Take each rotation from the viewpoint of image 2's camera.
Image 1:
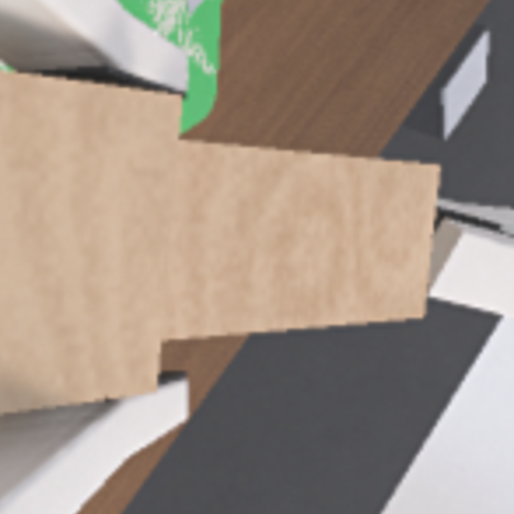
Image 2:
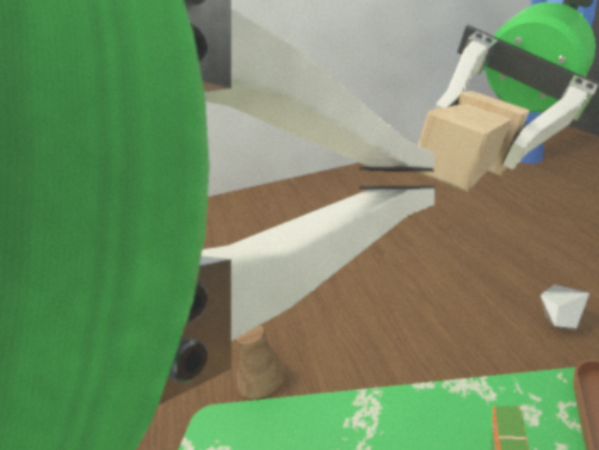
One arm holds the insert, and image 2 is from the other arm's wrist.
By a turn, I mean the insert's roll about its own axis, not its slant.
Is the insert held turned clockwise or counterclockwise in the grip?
Counterclockwise
